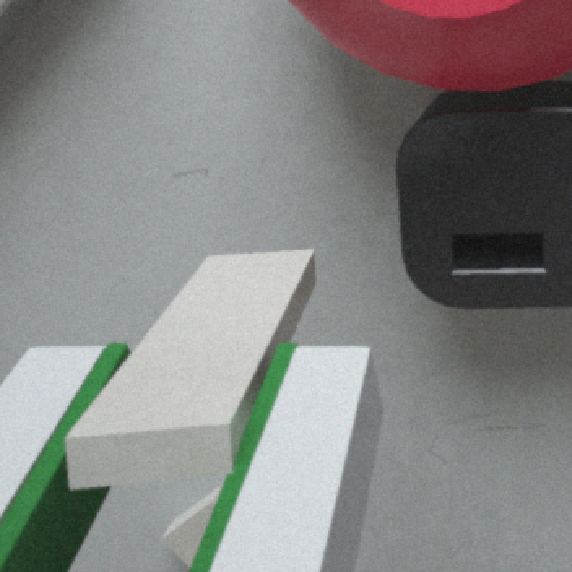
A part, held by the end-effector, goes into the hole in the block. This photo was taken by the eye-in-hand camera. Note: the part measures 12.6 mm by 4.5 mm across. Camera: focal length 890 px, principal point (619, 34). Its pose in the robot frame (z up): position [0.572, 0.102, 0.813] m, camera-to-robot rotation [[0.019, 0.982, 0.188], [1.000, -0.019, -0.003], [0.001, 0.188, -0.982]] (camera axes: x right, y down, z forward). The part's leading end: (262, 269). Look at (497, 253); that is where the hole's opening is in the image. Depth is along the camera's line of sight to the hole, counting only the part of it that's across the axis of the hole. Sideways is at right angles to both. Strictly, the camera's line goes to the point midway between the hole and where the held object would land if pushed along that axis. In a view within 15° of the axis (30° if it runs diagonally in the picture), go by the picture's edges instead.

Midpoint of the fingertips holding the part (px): (215, 371)
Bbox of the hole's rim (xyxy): [451, 234, 543, 271]
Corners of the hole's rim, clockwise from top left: (451, 236), (542, 234), (543, 269), (453, 271)
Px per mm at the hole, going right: 6.5
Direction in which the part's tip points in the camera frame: [-0.16, -0.13, 0.98]
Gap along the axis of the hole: 23.2 mm
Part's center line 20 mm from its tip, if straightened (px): (187, 356)
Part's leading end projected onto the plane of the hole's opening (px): (323, 201)
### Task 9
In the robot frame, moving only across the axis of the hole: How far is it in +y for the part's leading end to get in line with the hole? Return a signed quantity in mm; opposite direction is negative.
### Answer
26.0
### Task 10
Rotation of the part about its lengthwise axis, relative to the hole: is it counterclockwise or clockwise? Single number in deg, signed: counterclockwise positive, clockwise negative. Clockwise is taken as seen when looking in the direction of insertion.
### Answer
-1
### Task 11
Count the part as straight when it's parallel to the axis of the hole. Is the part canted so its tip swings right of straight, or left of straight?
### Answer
Left
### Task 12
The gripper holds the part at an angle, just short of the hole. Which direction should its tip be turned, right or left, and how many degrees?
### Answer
Right, 6 degrees
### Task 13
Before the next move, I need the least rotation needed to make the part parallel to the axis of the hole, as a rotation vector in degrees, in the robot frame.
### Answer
[9, 3, 0]
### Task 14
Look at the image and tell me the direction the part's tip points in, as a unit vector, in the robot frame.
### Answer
[0.05, -0.16, -0.99]
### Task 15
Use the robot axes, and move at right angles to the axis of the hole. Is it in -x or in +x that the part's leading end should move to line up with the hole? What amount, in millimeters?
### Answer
8.9 mm +x
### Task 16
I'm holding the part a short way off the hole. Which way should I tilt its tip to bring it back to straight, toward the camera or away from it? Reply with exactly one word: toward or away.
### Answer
toward
